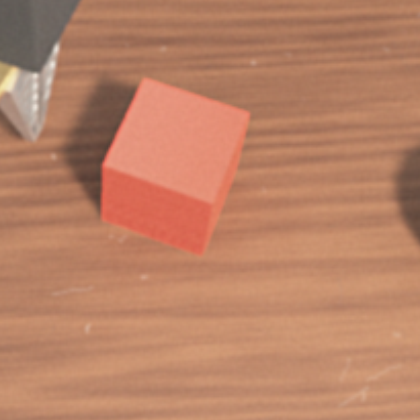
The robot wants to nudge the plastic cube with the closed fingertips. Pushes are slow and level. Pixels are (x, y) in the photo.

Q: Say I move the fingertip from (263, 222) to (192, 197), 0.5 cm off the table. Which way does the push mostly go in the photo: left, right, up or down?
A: left

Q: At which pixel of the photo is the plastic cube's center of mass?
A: (173, 168)

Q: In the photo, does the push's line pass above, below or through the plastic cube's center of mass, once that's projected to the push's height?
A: Through it

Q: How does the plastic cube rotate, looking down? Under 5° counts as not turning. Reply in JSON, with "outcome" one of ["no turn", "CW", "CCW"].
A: {"outcome": "no turn"}
